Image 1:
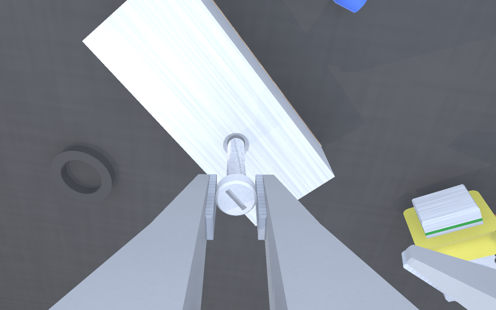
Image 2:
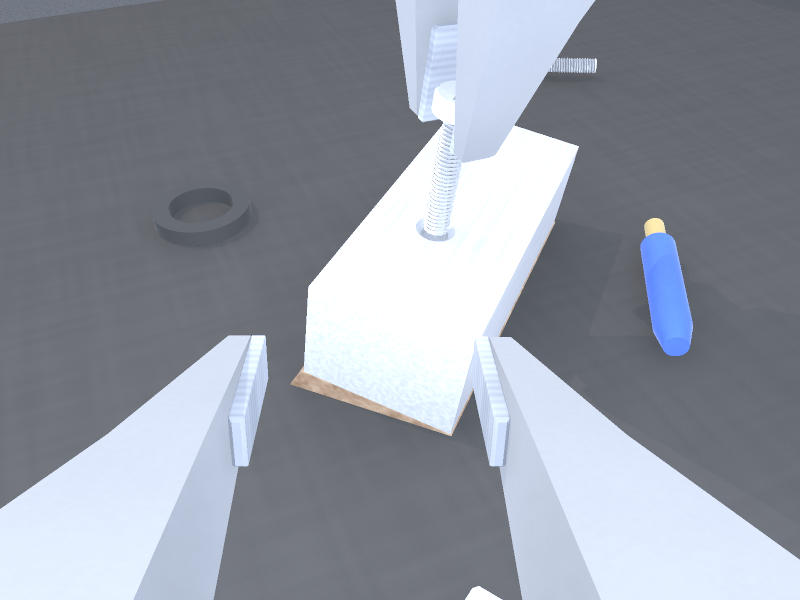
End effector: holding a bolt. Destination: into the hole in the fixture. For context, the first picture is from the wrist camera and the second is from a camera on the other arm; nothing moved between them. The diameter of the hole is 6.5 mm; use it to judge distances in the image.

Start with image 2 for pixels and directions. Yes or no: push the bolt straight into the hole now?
Yes. It's lined up and straight, so push it straight in.
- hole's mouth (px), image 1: [236, 145]
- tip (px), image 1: [236, 145]
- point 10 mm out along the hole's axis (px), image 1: [236, 157]
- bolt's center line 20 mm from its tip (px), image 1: [236, 172]
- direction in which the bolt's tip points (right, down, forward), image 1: [-0.03, -0.45, 0.89]
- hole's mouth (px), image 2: [435, 229]
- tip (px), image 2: [435, 228]
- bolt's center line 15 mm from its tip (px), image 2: [446, 175]
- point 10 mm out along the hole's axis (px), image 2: [442, 194]
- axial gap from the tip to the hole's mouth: 0 mm
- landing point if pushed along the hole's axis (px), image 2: [435, 229]
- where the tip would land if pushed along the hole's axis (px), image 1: [236, 145]

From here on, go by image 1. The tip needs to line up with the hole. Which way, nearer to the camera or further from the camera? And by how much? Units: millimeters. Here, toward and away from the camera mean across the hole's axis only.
0 mm
